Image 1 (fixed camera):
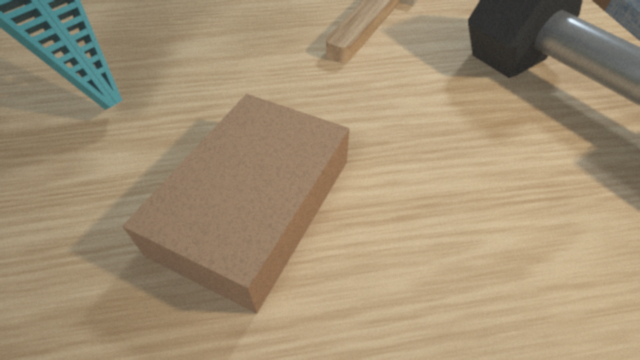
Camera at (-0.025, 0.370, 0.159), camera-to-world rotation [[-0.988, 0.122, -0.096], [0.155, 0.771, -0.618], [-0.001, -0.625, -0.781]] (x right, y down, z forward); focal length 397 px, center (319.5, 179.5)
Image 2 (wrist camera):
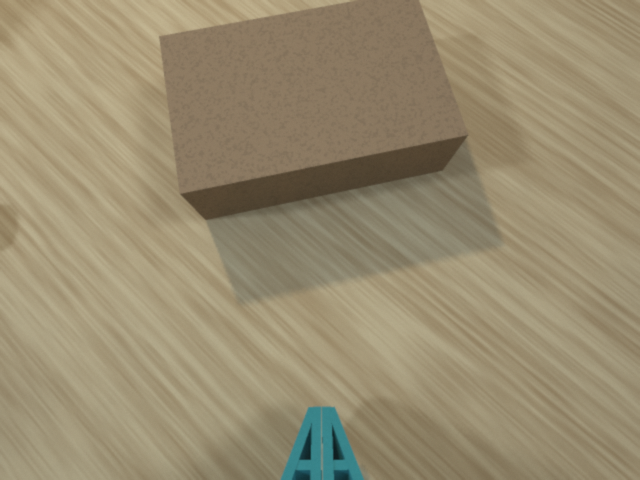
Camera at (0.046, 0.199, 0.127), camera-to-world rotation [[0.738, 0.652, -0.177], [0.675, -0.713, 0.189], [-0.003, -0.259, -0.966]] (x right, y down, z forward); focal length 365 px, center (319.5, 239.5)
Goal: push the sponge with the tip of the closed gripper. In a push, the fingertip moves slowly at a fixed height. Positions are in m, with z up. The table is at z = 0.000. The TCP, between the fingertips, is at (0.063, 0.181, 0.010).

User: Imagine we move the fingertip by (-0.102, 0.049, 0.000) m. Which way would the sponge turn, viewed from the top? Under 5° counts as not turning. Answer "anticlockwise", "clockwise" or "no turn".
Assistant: clockwise

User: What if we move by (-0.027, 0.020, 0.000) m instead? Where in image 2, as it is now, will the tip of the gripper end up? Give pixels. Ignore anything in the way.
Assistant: (301, 311)
